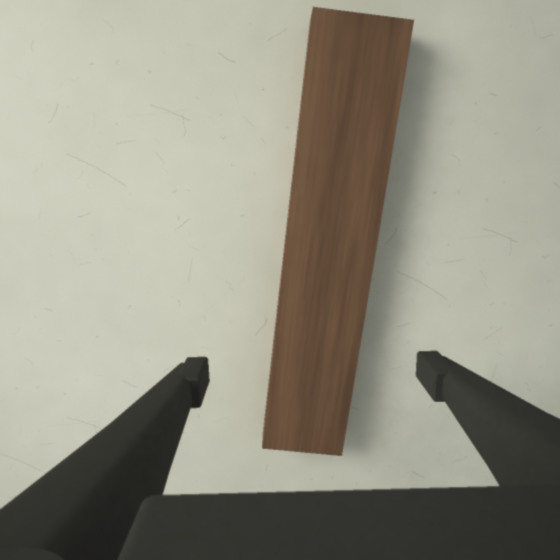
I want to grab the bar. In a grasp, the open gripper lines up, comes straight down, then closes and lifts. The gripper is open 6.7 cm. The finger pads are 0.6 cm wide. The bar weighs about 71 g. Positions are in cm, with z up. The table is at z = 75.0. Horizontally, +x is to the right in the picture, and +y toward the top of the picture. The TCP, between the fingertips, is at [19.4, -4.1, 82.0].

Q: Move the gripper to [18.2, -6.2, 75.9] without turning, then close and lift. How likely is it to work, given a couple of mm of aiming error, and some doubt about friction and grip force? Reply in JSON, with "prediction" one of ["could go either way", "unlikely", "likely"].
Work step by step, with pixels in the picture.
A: Open fingertips: [206, 355] and [345, 352]
Their height above the table: 0.9 cm
Way in: a finger hits the bar at [349, 365].
Answer: {"prediction": "unlikely"}
